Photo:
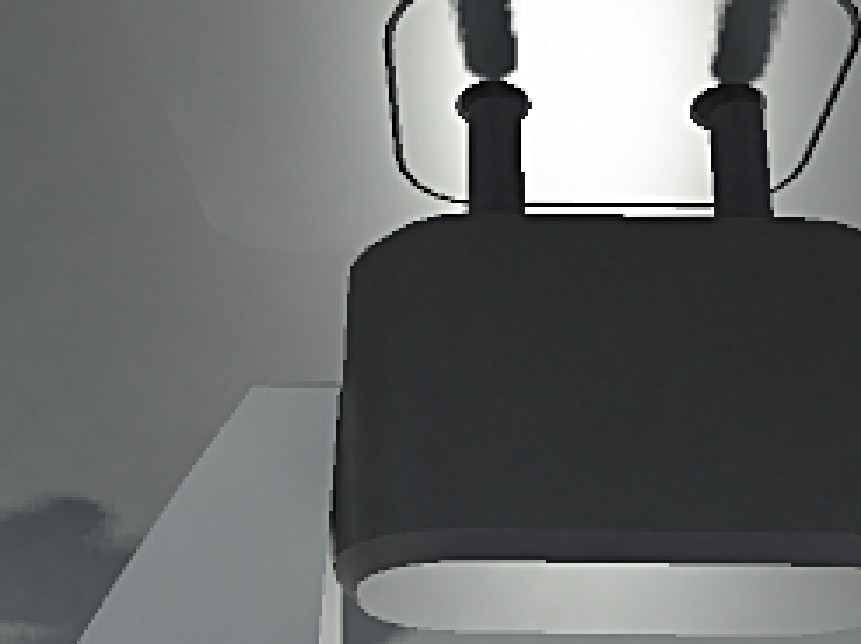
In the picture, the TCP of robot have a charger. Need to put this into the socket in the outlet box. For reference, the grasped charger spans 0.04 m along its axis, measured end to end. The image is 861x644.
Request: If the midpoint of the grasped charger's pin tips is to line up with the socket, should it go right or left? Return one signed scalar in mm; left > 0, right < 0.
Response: 0.4
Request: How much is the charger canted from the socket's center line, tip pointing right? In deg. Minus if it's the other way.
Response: 0.0
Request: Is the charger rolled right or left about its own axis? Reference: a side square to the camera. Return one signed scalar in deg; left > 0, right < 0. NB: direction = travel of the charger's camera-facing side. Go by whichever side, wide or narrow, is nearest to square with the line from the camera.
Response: -8.8
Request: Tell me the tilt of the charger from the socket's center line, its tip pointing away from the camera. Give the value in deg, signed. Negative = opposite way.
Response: 0.0
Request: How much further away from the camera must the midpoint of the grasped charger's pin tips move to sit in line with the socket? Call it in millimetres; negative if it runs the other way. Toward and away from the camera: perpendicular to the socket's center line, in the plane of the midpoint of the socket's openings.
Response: 2.0
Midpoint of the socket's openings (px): (610, 106)
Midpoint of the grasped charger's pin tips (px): (615, 110)
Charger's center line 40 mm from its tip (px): (634, 601)
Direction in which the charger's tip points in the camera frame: [0.01, -0.94, 0.34]
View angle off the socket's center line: 52.5°
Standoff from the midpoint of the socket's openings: 1.9 mm
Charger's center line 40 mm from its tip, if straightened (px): (634, 601)
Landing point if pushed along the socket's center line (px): (615, 90)
